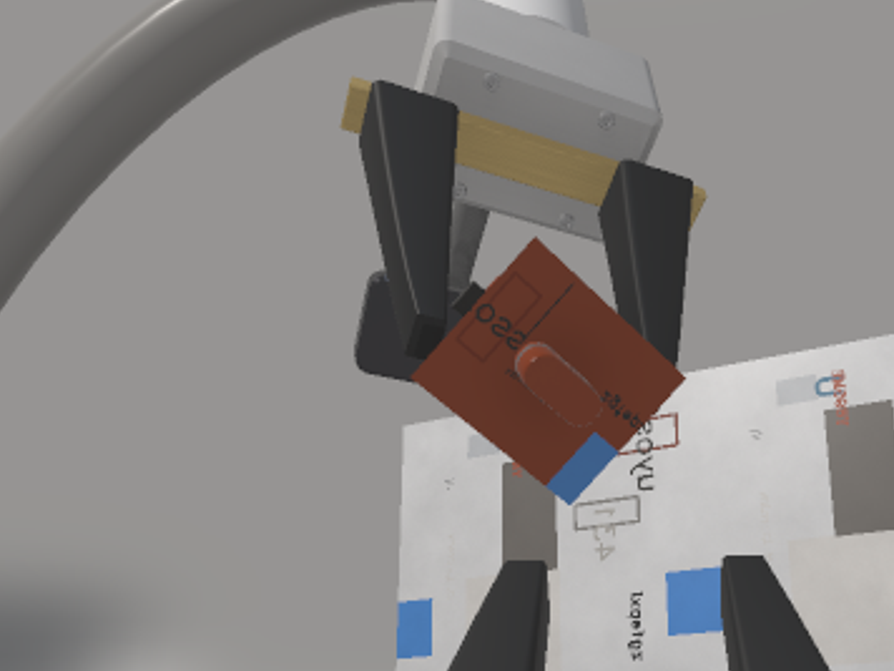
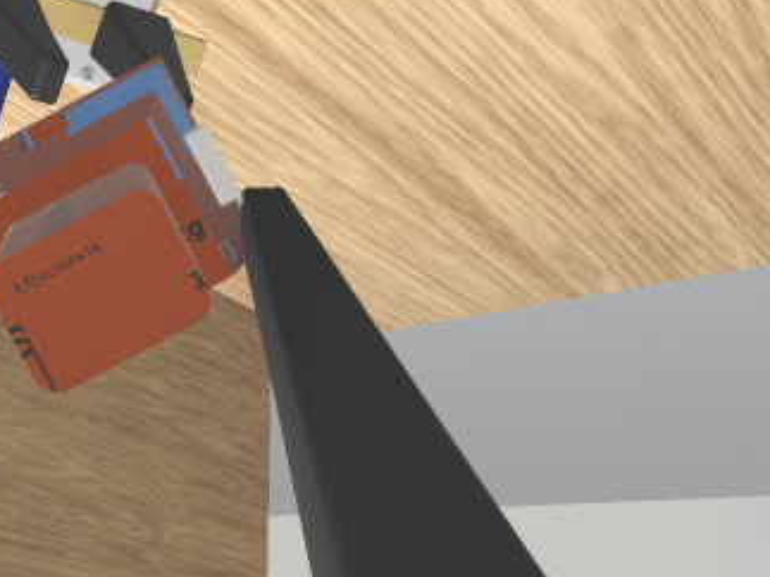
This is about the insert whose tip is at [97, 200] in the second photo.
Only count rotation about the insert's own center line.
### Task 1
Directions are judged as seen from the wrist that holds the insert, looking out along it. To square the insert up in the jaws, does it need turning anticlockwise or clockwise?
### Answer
Clockwise
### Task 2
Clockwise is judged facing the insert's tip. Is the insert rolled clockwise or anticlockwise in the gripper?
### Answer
Clockwise
